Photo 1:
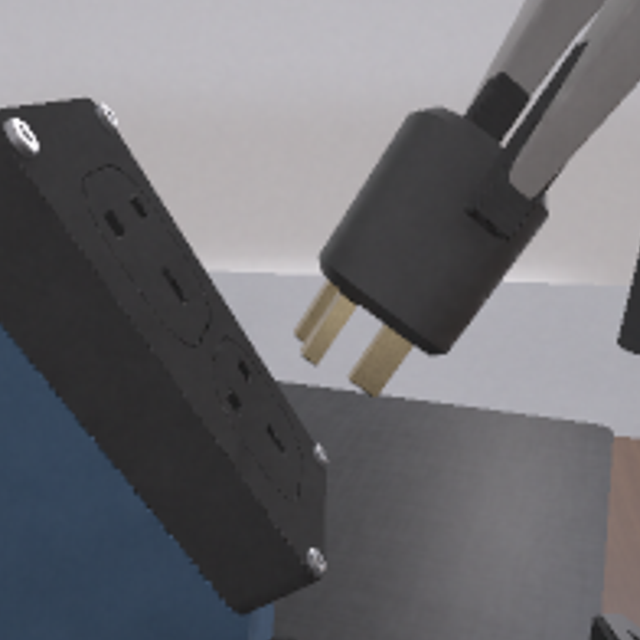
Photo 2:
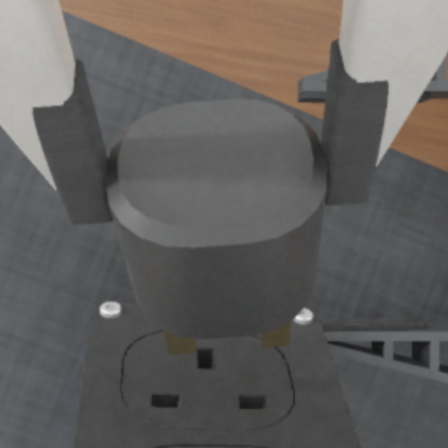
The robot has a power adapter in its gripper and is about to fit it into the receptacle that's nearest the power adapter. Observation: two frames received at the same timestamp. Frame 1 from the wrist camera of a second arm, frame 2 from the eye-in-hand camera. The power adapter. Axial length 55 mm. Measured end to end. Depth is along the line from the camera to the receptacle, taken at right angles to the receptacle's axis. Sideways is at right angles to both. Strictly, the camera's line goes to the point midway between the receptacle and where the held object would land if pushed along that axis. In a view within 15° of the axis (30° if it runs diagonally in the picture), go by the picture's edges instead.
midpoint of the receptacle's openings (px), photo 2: (207, 375)
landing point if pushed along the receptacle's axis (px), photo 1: (256, 415)
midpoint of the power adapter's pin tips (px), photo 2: (226, 309)
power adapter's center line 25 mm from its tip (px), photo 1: (399, 278)
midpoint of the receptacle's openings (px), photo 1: (261, 417)
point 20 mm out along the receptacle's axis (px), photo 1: (329, 378)
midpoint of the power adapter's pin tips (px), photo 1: (336, 371)
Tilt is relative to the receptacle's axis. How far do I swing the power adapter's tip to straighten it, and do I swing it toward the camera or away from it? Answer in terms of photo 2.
26°, toward the camera
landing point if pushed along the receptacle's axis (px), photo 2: (218, 380)
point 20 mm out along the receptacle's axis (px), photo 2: (214, 313)
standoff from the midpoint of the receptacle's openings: 22.8 mm
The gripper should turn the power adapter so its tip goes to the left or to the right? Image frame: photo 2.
So the tip goes to the left.
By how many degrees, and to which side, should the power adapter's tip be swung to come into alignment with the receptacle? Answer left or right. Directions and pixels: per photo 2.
6 degrees, left
